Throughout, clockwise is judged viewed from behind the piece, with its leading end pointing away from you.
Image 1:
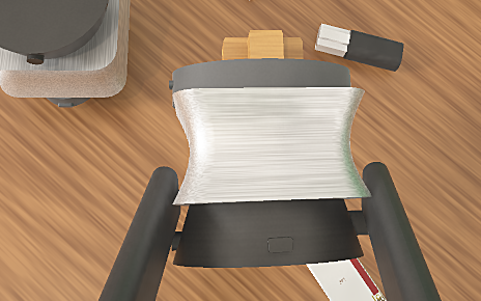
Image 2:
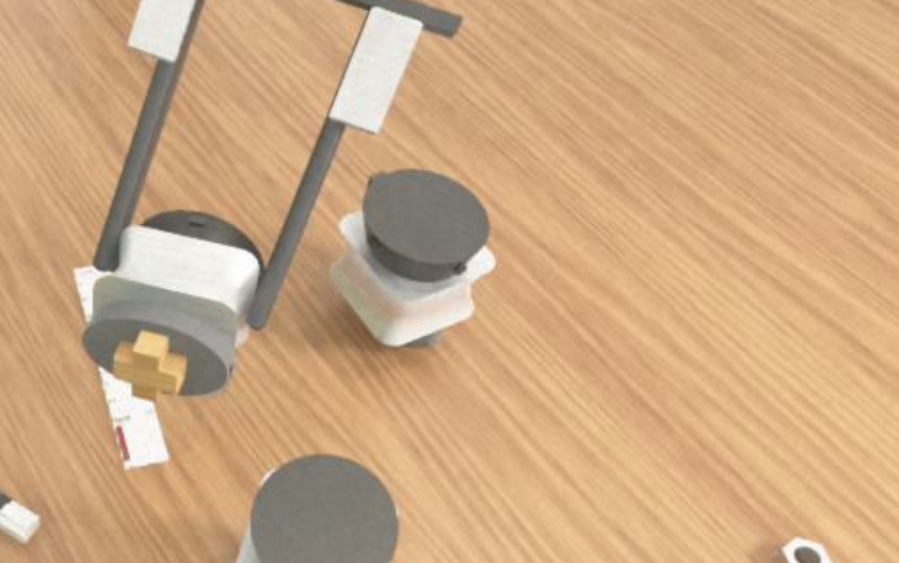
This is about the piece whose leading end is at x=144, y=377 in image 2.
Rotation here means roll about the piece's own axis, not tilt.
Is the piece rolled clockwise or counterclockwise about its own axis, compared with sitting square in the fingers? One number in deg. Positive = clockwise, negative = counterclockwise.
+9

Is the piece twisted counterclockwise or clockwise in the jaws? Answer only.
Clockwise
